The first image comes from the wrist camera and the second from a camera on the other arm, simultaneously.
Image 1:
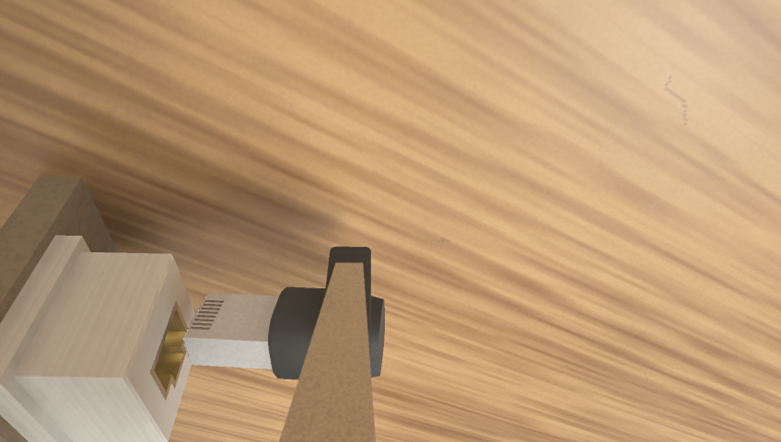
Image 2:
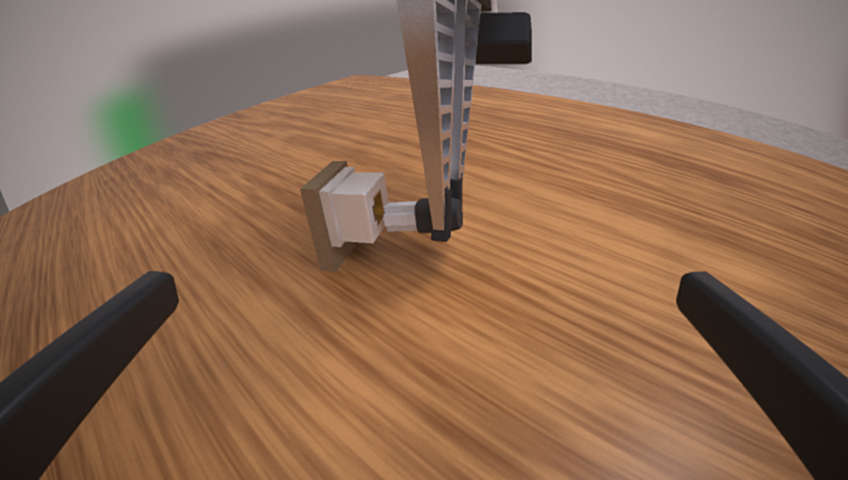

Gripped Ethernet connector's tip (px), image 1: (198, 327)
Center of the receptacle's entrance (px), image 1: (170, 349)
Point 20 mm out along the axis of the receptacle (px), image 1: (285, 351)
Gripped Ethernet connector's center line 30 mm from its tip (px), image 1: (363, 336)
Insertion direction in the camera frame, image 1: [-1.00, -0.02, -0.01]
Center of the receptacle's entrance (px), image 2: (379, 207)
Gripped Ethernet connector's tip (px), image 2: (387, 216)
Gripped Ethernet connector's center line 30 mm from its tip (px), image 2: (452, 214)
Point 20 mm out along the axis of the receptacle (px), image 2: (421, 209)
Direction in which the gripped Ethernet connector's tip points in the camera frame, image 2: [-0.96, 0.02, 0.29]
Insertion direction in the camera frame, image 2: [-0.95, -0.06, 0.29]
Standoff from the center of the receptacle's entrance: 3.6 mm
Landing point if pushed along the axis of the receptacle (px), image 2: (380, 216)
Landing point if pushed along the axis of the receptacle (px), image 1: (178, 327)

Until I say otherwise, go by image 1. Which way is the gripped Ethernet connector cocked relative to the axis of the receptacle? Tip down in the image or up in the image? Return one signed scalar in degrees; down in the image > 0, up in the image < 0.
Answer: -2

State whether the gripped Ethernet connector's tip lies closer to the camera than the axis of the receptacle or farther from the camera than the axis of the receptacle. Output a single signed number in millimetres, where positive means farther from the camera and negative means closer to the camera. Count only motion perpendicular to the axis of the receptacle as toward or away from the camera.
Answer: 2.7

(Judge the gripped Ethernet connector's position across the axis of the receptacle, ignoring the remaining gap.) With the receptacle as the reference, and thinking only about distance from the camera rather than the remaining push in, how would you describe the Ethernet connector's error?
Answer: Further from the camera than the target

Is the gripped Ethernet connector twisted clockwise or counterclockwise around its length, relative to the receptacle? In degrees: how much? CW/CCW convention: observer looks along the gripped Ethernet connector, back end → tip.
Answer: Clockwise, 12 deg

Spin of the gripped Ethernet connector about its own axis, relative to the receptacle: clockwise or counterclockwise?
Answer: Clockwise

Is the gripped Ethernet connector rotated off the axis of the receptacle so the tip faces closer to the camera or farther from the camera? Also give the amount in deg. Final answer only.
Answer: Farther, 4 deg

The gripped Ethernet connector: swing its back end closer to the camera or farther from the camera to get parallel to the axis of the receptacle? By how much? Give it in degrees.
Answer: Farther, 4 deg
